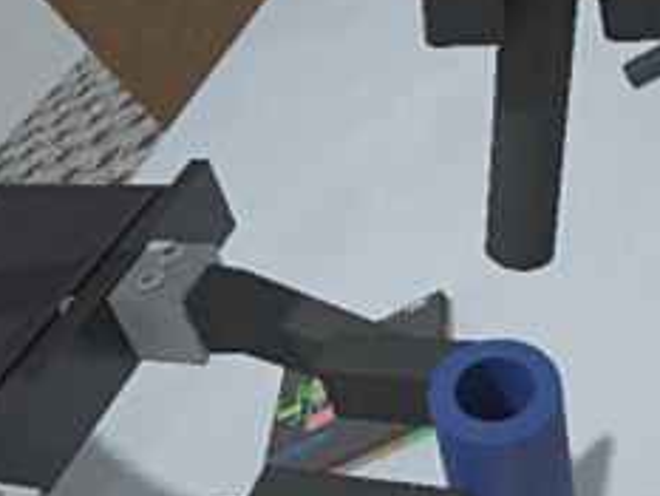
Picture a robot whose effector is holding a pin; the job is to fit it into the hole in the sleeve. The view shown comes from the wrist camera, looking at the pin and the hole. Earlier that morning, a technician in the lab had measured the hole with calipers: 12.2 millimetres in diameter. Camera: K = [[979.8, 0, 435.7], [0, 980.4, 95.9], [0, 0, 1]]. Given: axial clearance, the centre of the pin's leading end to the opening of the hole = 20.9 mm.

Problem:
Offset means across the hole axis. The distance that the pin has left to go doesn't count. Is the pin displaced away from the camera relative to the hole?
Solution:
Yes
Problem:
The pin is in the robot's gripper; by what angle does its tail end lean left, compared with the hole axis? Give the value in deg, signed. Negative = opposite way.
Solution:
-10.4
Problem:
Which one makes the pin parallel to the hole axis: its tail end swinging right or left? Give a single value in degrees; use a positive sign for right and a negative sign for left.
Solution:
-10.4
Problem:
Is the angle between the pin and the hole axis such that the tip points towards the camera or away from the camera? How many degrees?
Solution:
towards, 7.2°
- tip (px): (519, 254)
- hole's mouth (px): (494, 388)
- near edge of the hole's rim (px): (498, 421)
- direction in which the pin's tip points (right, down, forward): [-0.03, 0.91, 0.41]
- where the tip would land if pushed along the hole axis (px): (533, 360)
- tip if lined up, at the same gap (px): (476, 282)
